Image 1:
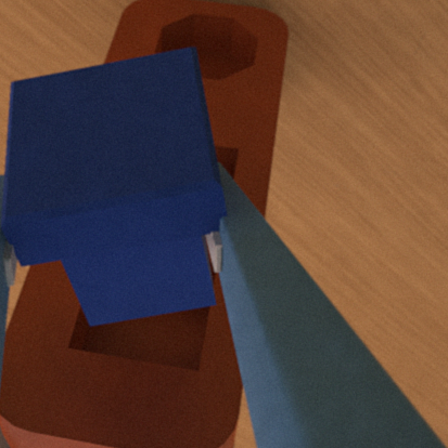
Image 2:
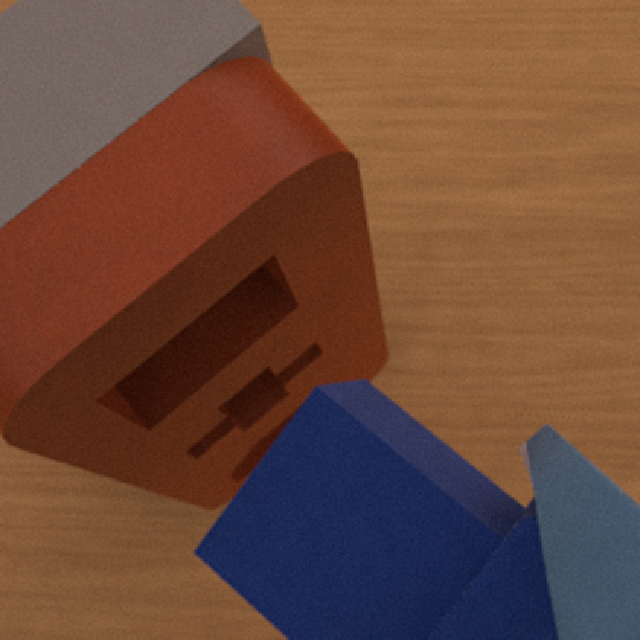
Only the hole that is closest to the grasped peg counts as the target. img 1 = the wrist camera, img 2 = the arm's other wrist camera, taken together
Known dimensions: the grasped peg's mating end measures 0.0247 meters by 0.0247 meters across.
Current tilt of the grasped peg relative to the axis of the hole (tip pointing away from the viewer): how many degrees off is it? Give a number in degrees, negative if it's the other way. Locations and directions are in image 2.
1

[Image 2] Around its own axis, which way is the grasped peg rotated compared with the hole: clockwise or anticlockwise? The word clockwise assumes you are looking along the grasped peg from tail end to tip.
Anticlockwise

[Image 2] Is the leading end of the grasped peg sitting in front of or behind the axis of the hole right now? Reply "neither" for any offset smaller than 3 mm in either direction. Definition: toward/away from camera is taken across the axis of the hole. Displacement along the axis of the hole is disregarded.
neither

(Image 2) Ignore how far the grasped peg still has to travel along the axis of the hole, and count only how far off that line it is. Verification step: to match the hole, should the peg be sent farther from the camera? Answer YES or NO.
YES

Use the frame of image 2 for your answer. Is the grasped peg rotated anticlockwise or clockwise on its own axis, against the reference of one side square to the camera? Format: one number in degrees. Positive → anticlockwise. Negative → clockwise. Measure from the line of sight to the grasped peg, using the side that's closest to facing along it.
16

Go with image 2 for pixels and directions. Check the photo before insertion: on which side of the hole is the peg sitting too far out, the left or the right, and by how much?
The left, 1.1 mm

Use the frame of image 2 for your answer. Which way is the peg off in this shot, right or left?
It's off to the left.

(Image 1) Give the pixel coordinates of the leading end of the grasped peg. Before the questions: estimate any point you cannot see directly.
x=148, y=264

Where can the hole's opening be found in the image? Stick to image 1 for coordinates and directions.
x=145, y=303

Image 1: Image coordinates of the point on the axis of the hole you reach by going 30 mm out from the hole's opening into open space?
x=145, y=219

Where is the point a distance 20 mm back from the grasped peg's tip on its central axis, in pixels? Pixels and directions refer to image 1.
x=128, y=200

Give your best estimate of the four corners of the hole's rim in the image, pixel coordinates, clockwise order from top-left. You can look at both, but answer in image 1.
x=99, y=243, x=217, y=262, x=198, y=371, x=67, y=348

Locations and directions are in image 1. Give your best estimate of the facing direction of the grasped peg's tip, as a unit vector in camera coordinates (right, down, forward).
[0.17, 0.67, 0.73]

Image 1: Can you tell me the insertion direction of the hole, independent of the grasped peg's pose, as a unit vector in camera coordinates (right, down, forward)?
[-0.01, 0.67, 0.74]

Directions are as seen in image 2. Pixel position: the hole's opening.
x=207, y=349

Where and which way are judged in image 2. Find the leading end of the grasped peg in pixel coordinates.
x=285, y=459

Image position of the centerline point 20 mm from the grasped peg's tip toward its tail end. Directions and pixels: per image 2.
x=409, y=564

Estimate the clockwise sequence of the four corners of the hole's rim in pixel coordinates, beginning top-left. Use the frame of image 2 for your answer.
x=94, y=401, x=274, y=253, x=298, y=306, x=149, y=431

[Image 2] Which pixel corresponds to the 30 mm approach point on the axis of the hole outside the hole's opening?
x=351, y=526

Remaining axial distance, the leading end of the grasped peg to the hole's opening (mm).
18.5 mm

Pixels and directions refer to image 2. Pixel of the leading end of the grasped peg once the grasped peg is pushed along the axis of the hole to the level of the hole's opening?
x=198, y=350

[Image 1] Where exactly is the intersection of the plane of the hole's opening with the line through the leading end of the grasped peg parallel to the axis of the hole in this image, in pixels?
x=148, y=312

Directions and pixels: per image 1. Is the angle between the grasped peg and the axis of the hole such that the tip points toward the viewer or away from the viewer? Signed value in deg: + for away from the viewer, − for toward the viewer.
-1
